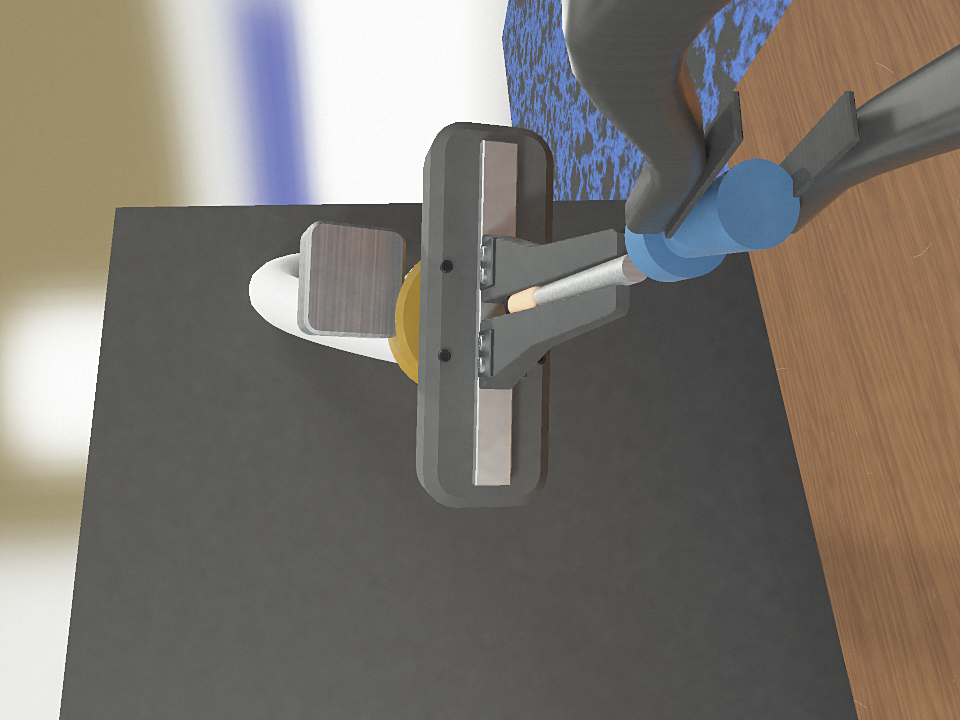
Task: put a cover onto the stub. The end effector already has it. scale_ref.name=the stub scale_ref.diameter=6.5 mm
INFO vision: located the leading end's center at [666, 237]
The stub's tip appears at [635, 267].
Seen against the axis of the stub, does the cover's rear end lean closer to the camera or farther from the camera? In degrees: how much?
closer, 4°
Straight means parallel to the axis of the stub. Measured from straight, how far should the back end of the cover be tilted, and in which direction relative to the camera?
4°, away from the camera
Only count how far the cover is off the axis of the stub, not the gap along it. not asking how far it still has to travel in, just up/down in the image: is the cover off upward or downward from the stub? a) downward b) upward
b
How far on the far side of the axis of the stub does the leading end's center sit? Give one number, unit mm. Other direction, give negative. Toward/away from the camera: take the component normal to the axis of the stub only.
-1.4
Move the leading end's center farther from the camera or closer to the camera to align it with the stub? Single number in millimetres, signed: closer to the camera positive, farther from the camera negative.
-1.4
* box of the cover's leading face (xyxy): [624, 192, 708, 282]
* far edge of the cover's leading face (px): [705, 223]
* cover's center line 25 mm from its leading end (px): [741, 210]
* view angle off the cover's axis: 27°
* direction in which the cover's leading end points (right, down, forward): [-0.17, -0.01, 0.99]
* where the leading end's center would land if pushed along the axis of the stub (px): [624, 253]
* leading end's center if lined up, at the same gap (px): [679, 253]
